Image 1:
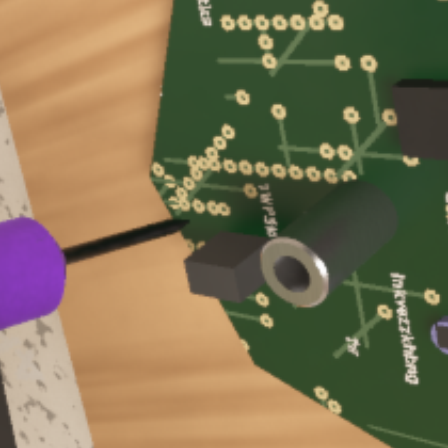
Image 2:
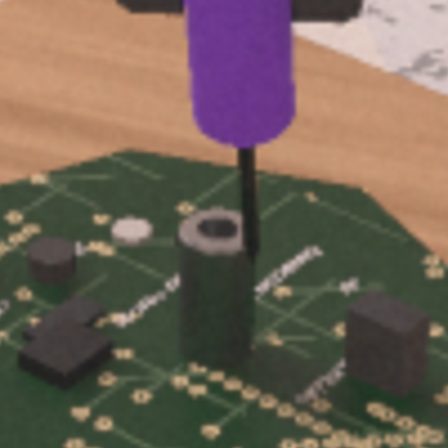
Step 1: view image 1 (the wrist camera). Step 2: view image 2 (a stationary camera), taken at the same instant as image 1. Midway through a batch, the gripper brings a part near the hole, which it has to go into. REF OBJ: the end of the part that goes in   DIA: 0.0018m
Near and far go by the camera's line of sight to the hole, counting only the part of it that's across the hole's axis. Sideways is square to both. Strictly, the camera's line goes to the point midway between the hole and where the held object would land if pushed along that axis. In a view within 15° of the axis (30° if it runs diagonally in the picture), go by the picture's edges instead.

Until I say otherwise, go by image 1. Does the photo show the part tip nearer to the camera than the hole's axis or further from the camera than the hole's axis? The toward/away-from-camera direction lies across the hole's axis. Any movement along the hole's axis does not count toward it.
Further

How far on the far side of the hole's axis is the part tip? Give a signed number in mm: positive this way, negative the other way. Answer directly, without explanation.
3.6

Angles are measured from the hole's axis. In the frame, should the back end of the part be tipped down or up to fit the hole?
down

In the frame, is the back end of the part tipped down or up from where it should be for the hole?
up

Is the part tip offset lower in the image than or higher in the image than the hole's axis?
Higher

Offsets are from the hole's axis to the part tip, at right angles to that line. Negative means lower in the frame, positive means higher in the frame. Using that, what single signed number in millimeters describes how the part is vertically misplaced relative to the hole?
+11.6 mm
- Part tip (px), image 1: (189, 221)
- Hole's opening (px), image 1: (291, 274)
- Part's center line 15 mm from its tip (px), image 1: (91, 249)
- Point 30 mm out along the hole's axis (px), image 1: (125, 416)
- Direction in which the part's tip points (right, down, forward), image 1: [0.80, -0.15, 0.57]
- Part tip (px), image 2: (252, 262)
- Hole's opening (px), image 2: (218, 228)
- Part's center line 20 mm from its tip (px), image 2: (245, 133)
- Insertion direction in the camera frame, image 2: [-0.01, 0.85, 0.52]
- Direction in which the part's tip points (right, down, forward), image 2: [0.06, 0.70, 0.71]
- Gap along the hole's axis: 3.5 mm
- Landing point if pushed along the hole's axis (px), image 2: (251, 289)
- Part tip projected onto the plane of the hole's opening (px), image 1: (206, 208)

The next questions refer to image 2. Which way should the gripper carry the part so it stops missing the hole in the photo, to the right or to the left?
It should carry it to the left.
